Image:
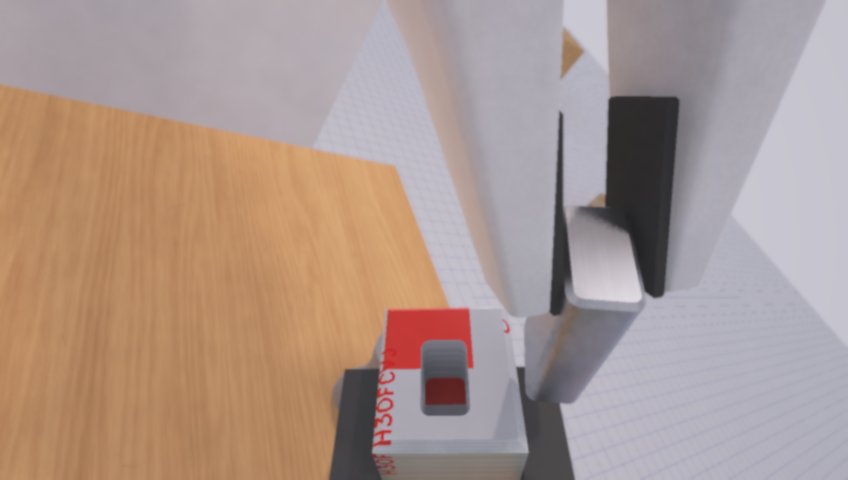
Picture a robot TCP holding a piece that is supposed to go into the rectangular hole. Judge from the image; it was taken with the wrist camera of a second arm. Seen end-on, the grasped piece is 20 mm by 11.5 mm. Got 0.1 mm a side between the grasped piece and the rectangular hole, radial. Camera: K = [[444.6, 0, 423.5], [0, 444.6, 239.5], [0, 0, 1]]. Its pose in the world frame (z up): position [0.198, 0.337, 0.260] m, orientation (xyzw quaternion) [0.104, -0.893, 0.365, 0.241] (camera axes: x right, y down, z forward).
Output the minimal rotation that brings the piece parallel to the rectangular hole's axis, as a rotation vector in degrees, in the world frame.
[7, 0, -4]
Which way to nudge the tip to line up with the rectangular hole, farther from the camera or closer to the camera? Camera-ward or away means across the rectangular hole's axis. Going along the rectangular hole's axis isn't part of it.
Closer
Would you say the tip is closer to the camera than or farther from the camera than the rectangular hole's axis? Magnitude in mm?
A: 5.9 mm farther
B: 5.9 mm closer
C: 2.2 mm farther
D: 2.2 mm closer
A
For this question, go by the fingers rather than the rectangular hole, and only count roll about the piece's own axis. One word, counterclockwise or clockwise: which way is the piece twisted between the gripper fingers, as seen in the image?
clockwise
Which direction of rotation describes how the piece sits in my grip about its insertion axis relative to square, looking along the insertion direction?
Clockwise
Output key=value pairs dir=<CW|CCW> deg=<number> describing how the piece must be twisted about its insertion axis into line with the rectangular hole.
dir=CCW deg=6
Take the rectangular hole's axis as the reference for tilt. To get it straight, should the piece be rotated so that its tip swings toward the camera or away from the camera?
Toward the camera
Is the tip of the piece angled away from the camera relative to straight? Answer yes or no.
yes
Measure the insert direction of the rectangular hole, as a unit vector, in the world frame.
[-0.55, 0.00, -0.84]
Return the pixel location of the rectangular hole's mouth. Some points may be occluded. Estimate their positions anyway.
[444, 375]
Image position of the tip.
[548, 361]
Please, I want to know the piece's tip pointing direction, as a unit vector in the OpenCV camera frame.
[0.04, 0.60, 0.80]
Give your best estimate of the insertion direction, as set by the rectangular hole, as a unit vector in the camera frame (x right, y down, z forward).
[0.05, 0.70, 0.71]
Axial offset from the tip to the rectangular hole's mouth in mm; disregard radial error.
4.9 mm
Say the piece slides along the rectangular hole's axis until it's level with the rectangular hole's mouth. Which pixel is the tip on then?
[545, 371]
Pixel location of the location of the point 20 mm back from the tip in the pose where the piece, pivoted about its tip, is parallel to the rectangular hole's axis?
[562, 311]
